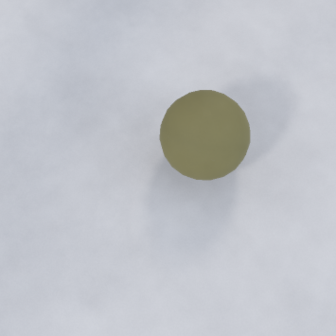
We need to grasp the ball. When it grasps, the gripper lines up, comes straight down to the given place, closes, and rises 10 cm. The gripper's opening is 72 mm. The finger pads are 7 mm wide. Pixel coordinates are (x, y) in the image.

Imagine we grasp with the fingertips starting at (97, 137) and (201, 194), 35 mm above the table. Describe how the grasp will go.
The fingers miss it, and close on air.
